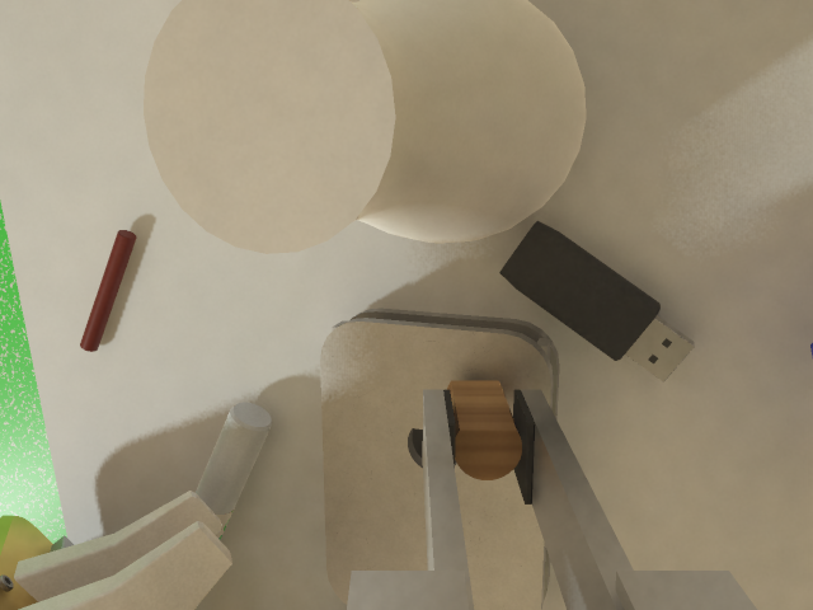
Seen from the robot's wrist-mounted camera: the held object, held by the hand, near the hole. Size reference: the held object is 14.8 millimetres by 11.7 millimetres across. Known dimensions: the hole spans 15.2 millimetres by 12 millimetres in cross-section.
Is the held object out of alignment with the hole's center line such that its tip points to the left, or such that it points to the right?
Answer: Left
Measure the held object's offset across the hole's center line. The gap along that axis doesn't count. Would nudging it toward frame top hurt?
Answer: Yes
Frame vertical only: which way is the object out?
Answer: Toward the top
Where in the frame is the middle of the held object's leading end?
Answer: (474, 396)
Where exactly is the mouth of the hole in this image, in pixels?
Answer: (434, 446)
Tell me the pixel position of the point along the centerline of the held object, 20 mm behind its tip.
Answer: (482, 425)
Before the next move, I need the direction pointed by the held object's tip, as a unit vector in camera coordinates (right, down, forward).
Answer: [0.00, -0.22, 0.97]
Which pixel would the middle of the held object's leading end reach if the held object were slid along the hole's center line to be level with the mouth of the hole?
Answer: (476, 393)
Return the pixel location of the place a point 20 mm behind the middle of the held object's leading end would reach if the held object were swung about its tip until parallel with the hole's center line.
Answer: (454, 425)
